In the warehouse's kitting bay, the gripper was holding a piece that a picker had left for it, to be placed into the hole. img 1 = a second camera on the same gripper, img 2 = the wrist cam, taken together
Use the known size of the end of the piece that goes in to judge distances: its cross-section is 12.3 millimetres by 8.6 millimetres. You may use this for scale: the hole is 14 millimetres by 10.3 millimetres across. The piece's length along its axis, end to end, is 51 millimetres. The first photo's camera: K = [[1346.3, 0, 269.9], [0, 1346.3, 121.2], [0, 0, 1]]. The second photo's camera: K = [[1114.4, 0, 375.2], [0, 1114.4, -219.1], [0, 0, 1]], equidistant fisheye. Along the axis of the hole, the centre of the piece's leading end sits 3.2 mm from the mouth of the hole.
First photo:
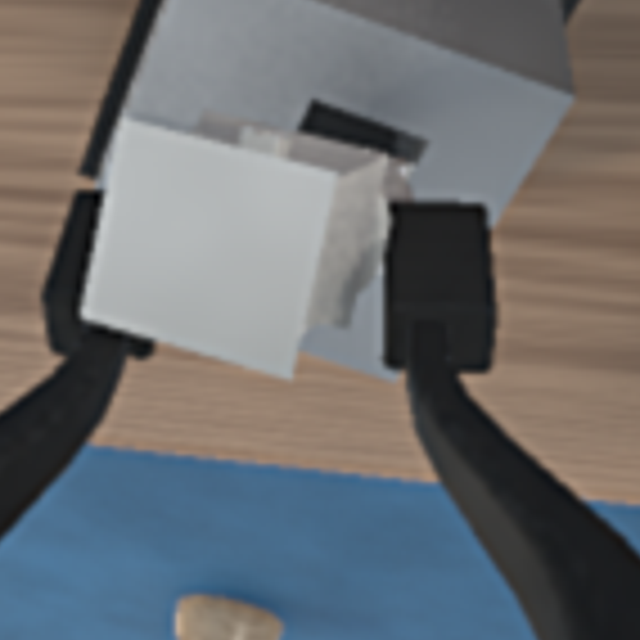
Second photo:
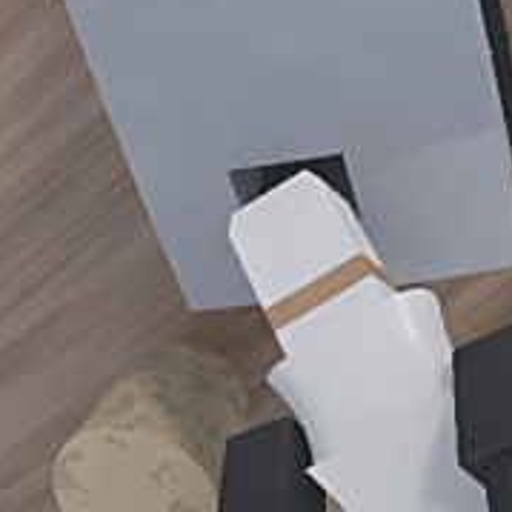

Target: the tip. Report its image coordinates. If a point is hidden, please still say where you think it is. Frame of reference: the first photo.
(354, 185)

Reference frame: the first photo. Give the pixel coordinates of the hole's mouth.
(353, 153)

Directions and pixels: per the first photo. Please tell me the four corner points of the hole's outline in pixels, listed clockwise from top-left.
(312, 98), (430, 140), (393, 206), (279, 166)

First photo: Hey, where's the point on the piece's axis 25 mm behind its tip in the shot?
(296, 209)

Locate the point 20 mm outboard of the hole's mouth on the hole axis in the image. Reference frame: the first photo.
(344, 274)

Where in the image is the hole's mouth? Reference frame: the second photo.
(295, 195)

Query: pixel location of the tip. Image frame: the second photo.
(280, 202)

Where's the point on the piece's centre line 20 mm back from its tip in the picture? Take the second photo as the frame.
(354, 344)

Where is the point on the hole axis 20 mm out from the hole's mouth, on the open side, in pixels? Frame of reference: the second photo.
(279, 310)

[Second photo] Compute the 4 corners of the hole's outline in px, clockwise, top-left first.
(226, 170), (342, 153), (362, 219), (250, 235)

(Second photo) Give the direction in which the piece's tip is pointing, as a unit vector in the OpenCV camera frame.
[-0.44, -0.56, 0.70]

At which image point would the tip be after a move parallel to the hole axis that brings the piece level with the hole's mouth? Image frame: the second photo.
(283, 185)

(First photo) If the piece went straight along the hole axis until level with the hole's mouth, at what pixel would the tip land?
(356, 168)

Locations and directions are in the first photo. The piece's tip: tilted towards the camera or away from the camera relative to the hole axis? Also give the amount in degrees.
32° away

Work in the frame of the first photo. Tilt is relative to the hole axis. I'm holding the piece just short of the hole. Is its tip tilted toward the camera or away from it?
Away from the camera.

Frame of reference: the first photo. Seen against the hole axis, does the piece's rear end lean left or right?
Left

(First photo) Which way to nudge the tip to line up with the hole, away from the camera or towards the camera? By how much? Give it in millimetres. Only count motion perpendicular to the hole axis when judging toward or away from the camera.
2 mm towards

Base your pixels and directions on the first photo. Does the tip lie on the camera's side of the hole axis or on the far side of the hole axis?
Far side

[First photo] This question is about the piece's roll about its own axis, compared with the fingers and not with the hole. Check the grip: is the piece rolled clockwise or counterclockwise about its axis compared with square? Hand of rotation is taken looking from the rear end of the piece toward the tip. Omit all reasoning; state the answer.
Clockwise

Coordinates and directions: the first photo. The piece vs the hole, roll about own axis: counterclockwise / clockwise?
Counterclockwise

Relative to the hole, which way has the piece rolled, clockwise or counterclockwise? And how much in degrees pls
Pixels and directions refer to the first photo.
14° counterclockwise

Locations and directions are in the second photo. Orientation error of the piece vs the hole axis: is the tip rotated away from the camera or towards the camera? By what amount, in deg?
18° towards

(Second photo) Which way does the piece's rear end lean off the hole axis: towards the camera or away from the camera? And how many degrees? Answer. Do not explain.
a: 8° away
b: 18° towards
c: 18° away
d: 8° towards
c
